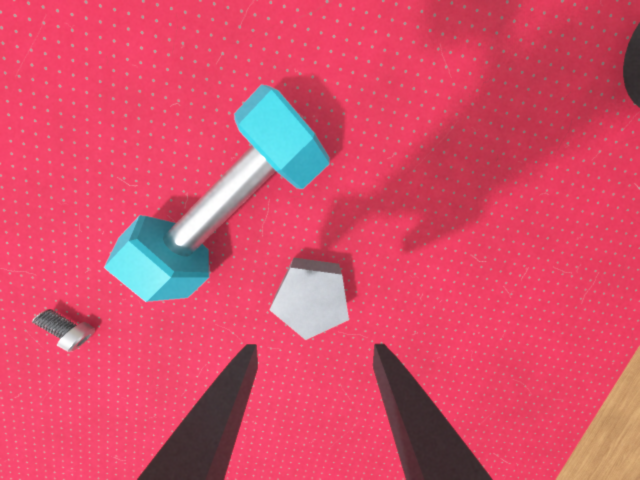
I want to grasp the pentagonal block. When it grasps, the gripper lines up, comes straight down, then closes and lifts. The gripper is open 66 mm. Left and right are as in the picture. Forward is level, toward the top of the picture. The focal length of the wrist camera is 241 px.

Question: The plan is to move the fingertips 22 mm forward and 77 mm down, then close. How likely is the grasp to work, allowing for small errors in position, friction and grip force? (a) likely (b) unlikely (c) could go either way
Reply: a

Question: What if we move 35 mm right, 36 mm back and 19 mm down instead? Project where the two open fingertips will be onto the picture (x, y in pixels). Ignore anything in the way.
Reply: [319, 380] and [415, 379]

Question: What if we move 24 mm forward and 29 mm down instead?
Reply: [265, 292] and [365, 292]

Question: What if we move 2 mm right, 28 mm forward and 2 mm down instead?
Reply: [259, 307] and [379, 307]

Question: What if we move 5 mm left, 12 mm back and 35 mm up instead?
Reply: [228, 435] and [378, 434]

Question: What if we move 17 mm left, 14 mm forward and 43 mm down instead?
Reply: [246, 297] and [337, 297]

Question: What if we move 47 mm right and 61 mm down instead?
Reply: [333, 301] and [413, 301]

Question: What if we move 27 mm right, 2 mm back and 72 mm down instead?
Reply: [309, 298] and [385, 298]

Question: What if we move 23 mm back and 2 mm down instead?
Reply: [260, 385] and [370, 384]
